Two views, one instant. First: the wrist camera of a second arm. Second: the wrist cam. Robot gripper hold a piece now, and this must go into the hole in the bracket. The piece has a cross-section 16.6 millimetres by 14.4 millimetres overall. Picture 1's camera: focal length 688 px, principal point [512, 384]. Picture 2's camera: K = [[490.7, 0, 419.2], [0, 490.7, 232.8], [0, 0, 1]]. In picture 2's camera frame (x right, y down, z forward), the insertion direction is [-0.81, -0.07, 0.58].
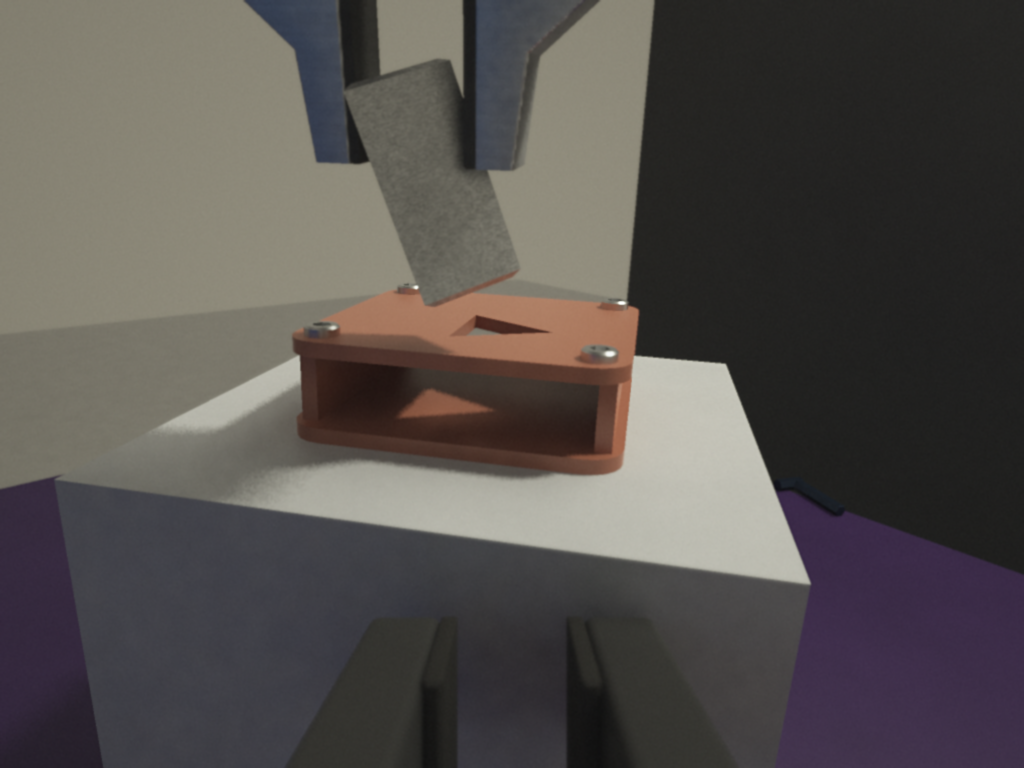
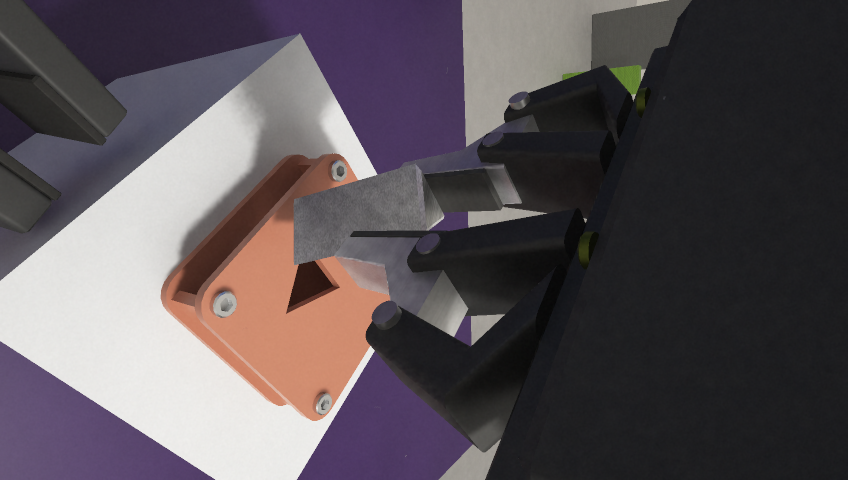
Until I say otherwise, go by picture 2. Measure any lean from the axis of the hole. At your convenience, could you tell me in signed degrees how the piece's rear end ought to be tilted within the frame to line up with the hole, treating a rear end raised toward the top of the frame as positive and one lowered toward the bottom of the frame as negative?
-18°

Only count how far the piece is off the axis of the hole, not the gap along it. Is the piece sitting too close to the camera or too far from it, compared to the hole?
Too close

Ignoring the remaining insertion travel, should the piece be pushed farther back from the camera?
Yes.

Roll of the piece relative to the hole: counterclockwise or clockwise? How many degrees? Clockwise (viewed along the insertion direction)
0°

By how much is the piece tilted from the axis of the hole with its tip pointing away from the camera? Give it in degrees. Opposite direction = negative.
-11

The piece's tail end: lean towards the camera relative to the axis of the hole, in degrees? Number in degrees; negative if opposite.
-11
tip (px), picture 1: [468, 291]
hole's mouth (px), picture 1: [492, 327]
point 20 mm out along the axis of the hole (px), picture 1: [496, 220]
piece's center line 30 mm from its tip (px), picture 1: [401, 106]
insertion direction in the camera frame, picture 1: [-0.04, 0.95, 0.30]
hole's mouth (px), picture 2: [311, 280]
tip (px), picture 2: [303, 237]
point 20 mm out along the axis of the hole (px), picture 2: [365, 290]
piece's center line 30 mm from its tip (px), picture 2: [413, 209]
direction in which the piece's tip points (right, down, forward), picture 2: [-0.91, 0.21, 0.36]
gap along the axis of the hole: 9.6 mm
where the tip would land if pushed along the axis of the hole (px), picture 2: [278, 234]
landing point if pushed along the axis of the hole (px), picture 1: [466, 348]

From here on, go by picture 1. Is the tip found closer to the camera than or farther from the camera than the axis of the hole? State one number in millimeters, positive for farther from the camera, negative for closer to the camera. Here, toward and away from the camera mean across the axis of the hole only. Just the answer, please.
-16.8

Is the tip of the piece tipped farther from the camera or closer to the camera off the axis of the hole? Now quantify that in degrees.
closer, 3°
